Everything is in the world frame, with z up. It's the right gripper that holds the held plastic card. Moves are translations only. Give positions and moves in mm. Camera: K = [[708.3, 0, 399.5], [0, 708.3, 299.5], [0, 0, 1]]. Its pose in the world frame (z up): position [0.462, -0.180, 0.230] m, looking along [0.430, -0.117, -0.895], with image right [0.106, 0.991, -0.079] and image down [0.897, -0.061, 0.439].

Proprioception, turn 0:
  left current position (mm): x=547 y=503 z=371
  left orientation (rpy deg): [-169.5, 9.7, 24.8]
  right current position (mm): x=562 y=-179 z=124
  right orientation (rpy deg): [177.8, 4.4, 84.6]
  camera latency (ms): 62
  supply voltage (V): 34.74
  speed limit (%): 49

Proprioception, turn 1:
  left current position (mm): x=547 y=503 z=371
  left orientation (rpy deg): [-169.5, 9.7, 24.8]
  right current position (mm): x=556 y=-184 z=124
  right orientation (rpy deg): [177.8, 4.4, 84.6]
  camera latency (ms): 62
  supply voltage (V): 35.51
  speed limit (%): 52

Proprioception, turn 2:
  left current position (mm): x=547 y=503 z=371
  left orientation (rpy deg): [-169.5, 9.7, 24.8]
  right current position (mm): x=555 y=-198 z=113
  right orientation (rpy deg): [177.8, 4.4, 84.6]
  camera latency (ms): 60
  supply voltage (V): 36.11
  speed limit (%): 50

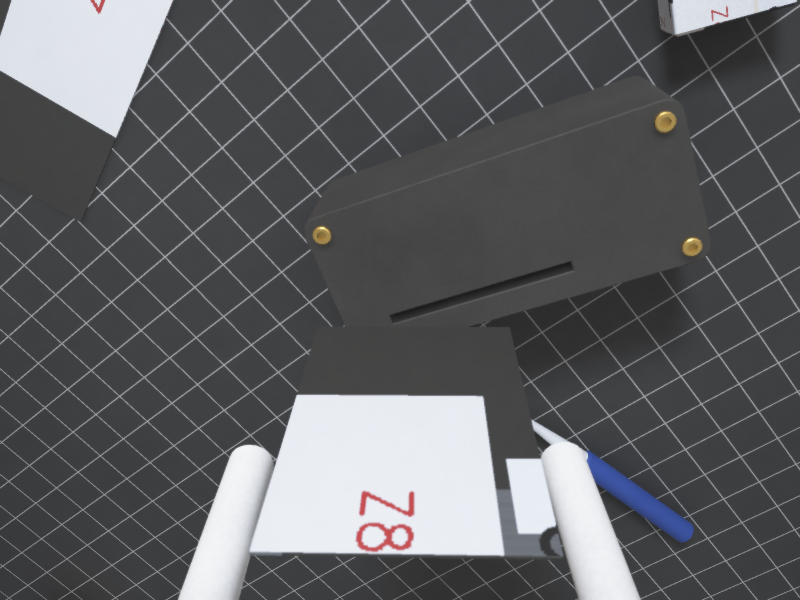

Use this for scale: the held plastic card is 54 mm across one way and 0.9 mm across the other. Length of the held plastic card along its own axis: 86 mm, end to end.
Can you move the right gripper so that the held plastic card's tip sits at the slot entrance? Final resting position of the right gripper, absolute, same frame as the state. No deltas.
x=553 y=-179 z=98
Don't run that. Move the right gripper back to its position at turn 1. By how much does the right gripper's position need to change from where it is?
x=1 y=14 z=11
